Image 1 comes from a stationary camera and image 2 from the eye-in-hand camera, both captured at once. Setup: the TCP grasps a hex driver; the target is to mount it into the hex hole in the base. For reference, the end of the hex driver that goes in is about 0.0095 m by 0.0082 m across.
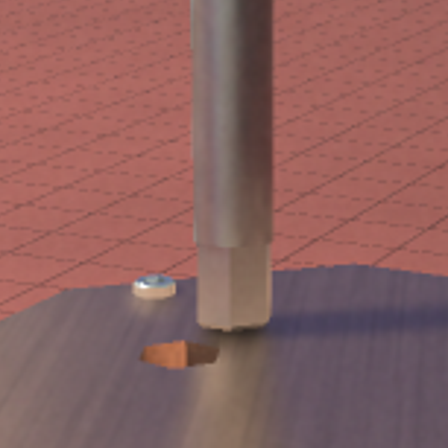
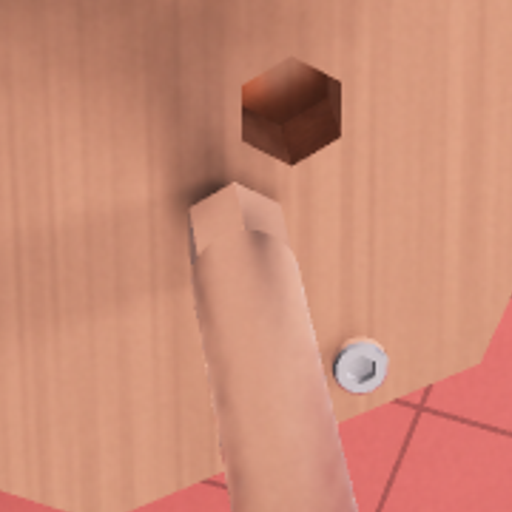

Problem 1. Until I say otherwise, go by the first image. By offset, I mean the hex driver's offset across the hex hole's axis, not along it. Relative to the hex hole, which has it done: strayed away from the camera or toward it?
away
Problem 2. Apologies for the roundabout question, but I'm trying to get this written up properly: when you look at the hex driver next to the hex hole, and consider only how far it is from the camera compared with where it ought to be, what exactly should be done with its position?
Move it closer to the camera
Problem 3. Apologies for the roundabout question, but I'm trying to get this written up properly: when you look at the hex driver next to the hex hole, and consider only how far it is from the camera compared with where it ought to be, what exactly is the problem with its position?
It's too far from the camera
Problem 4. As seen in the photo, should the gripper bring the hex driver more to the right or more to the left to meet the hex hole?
It should bring it more to the left.
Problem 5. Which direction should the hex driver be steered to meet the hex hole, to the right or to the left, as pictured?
It should be steered to the left.
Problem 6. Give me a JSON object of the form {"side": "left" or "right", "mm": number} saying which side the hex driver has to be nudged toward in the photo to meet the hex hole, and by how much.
{"side": "left", "mm": 6.4}
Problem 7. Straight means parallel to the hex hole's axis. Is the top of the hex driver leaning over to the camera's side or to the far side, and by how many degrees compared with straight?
To the far side, 6 degrees.
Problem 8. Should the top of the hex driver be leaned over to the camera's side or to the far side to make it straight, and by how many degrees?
To the camera's side, 6 degrees.
